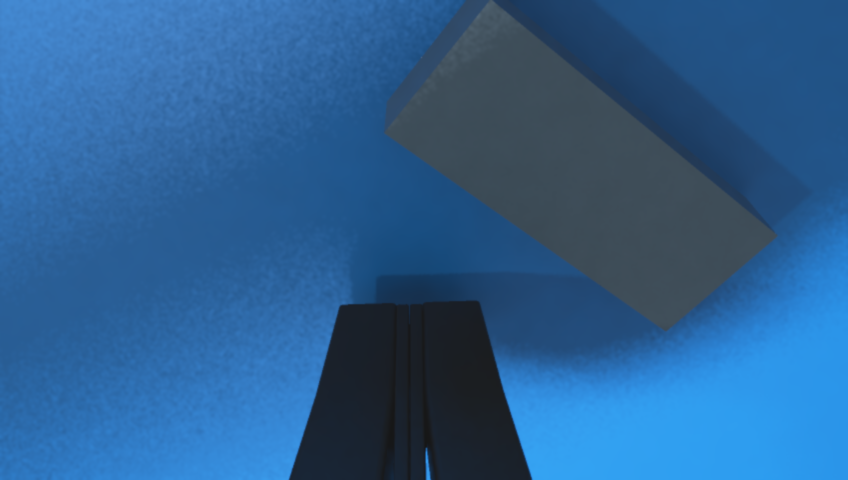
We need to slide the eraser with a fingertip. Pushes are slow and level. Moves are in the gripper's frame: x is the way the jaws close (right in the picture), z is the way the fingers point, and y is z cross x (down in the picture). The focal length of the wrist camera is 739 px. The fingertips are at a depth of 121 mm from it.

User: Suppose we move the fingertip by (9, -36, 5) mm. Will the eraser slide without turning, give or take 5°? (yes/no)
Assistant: no
